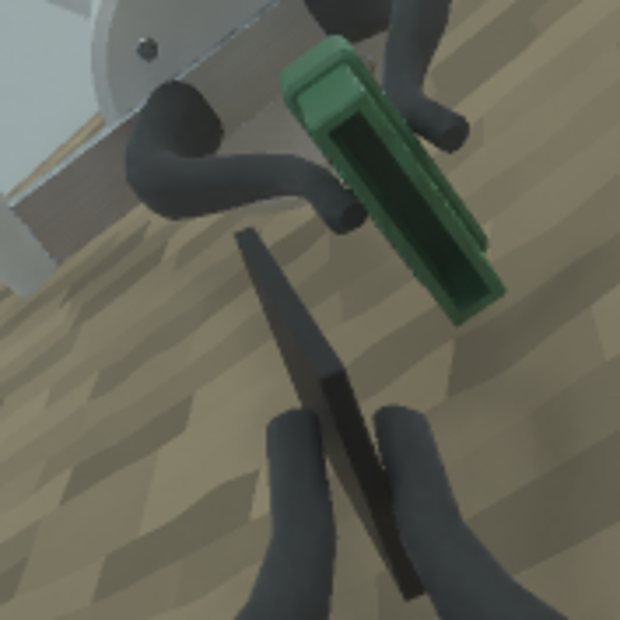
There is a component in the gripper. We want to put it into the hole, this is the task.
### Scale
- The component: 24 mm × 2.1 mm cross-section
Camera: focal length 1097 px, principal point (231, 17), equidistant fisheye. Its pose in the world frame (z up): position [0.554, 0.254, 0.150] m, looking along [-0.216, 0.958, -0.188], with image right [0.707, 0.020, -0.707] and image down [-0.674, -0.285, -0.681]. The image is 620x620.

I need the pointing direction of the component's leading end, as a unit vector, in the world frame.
[-0.25, 0.97, 0.05]
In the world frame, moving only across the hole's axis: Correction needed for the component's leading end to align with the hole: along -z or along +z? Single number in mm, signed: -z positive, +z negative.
3
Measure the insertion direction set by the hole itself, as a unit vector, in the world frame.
[-0.12, 0.99, -0.05]
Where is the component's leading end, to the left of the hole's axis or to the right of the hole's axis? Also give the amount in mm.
left, 17 mm
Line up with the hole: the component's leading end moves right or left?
right
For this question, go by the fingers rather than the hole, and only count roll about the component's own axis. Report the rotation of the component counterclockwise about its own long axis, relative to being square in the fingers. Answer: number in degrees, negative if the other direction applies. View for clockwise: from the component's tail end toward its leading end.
20
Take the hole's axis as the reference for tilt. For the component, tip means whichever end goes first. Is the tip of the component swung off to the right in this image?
No.
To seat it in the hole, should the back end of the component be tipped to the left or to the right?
left
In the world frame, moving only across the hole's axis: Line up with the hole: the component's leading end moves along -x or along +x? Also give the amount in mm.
+x, 17 mm
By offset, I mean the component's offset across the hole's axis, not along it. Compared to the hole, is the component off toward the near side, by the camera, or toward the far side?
Toward the far side, 5 mm.
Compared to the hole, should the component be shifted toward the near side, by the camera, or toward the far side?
Toward the near side, 5 mm.
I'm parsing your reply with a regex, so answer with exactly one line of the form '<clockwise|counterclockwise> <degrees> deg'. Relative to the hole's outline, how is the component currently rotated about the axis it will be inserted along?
clockwise 16 deg
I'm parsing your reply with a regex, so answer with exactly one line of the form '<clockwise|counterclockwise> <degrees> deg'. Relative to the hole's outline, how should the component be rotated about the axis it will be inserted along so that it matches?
counterclockwise 16 deg
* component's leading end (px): (281, 329)
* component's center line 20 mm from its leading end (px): (335, 422)
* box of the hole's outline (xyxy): [326, 109, 492, 313]
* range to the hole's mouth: 11.7 cm
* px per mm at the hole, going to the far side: 8.7
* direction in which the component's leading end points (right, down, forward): [-0.19, -0.14, 0.97]
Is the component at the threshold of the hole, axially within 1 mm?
no
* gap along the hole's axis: 6 mm
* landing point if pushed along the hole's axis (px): (277, 303)
